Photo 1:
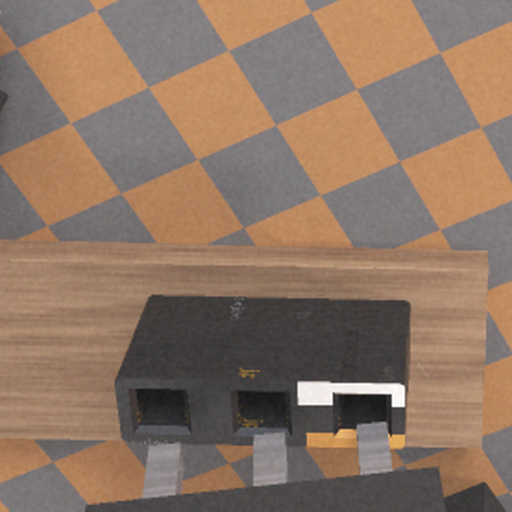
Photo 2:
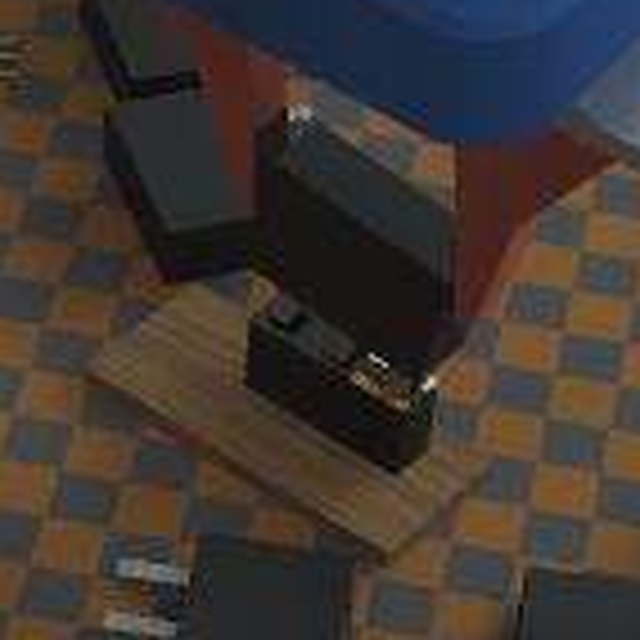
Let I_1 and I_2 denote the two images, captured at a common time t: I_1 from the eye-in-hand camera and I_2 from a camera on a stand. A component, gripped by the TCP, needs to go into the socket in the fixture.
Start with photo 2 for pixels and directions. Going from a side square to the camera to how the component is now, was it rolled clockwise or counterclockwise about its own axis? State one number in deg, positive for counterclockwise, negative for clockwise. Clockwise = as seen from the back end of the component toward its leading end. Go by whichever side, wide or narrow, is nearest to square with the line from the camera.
-25

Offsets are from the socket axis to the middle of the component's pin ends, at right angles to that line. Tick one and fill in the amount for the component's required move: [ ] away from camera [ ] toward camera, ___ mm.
Away from camera, 3.0 mm

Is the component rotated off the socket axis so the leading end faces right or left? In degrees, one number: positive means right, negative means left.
-7

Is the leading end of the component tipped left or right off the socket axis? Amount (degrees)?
left, 7 degrees

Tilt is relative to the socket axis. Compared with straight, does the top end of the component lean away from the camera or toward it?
toward

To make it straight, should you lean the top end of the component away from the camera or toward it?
away

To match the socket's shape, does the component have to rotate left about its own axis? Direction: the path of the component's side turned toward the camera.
yes

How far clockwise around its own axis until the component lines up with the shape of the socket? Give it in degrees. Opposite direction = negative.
+2
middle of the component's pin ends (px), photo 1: x=270, y=445
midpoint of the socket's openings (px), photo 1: x=261, y=414
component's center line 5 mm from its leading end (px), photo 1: x=270, y=476
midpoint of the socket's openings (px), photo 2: x=342, y=349
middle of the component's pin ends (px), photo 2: x=339, y=352
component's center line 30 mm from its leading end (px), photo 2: x=373, y=236
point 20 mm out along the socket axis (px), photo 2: x=351, y=264
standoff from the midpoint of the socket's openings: 2.2 mm
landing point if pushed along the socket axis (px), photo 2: x=338, y=361
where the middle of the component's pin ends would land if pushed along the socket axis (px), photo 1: x=273, y=431

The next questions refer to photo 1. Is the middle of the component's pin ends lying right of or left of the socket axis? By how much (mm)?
right, 1.8 mm

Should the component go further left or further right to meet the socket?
left
